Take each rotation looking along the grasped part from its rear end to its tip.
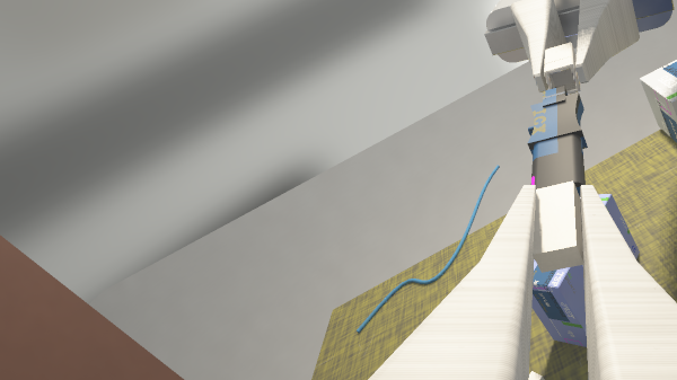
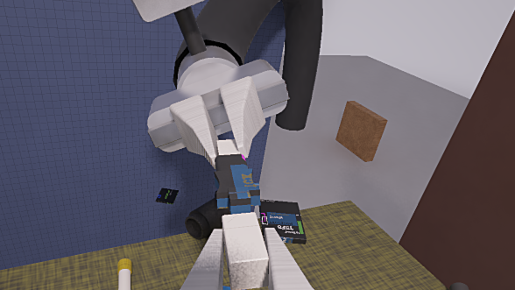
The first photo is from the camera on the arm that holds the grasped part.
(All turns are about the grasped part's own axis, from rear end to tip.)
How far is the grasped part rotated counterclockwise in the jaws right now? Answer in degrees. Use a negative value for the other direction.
17
